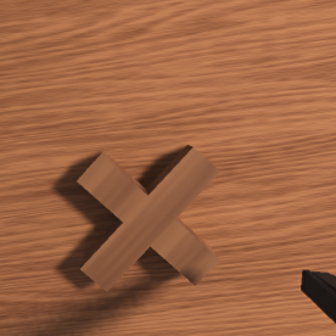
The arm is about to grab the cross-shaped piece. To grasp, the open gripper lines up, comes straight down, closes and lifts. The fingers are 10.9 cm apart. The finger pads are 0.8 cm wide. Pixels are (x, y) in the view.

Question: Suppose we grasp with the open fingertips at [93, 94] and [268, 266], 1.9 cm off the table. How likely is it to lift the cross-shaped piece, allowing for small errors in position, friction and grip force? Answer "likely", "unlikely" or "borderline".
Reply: unlikely
